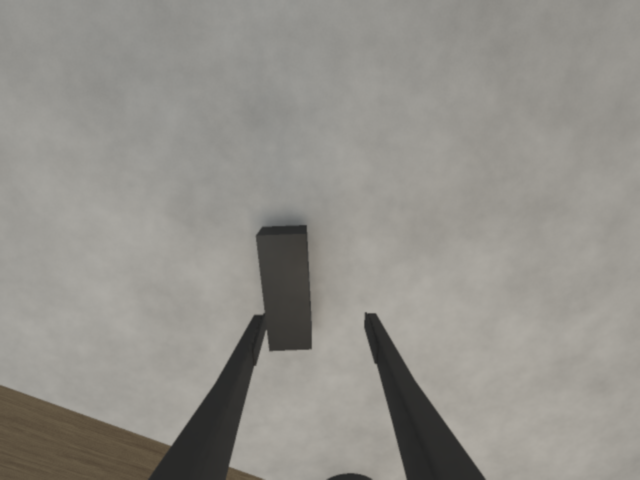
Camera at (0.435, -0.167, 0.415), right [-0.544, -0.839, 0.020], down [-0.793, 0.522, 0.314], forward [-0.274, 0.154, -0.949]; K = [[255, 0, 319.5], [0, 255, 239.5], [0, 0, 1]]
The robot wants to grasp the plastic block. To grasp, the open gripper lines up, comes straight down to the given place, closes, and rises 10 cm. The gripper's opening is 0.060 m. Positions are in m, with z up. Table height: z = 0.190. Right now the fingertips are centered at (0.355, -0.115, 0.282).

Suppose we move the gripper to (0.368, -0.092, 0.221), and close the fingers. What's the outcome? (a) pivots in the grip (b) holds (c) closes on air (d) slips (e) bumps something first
c
